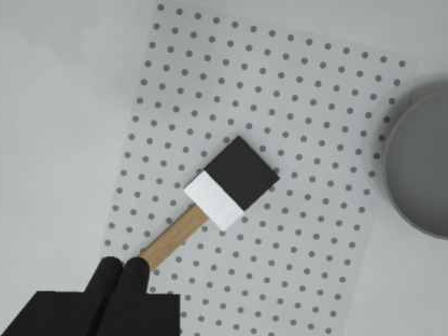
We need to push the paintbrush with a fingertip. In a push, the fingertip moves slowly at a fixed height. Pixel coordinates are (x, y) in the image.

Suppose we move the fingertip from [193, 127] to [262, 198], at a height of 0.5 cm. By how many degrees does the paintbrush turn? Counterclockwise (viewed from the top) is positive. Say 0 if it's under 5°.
-32
